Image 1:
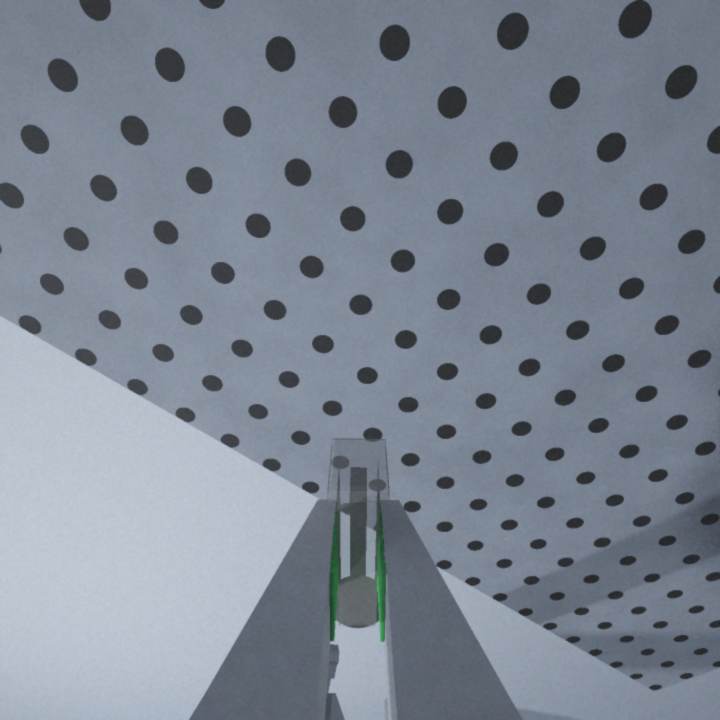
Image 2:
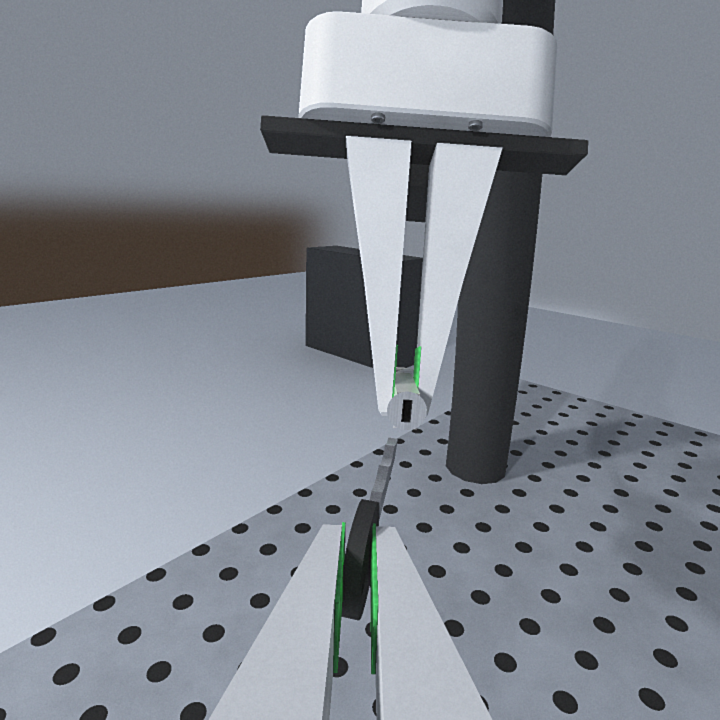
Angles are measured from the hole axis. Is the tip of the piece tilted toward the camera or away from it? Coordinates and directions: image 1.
toward
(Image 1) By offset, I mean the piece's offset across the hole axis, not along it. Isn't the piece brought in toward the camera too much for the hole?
No
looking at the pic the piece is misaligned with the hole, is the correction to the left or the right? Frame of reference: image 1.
to the right
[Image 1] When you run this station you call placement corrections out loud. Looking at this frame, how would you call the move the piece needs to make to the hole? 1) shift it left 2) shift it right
2
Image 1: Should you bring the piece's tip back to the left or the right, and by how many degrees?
The left, 10°
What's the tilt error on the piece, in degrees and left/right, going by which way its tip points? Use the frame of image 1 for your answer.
10° right
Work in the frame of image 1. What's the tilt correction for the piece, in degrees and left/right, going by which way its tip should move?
10° left
